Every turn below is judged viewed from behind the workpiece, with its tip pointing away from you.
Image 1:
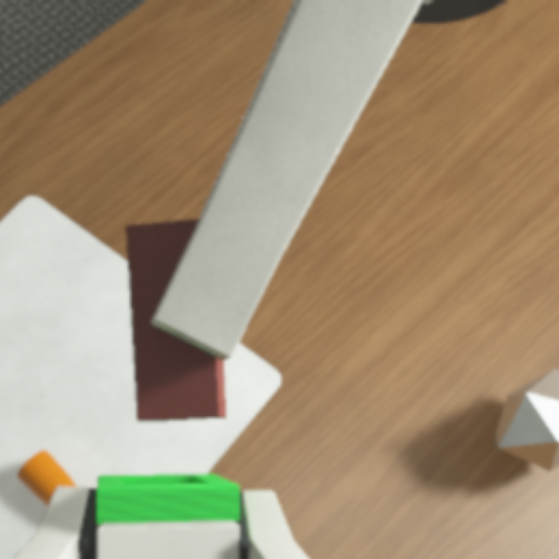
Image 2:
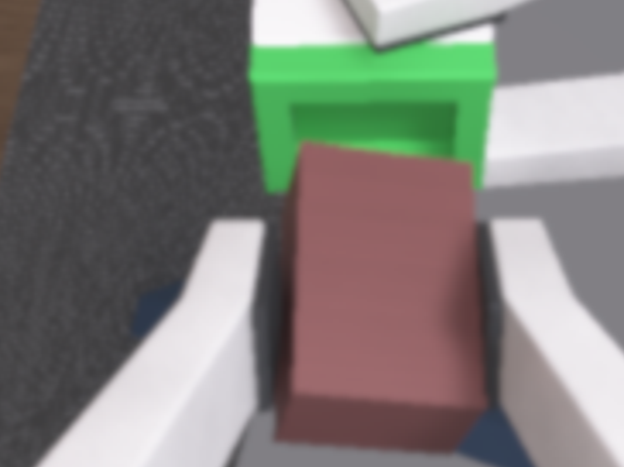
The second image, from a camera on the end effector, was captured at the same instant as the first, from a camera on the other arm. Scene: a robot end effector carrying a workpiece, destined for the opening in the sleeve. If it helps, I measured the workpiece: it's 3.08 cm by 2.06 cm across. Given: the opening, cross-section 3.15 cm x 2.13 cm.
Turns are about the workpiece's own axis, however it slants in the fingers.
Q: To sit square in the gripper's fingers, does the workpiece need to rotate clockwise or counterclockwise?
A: counterclockwise

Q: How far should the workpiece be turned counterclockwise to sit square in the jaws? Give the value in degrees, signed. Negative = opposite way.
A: +13
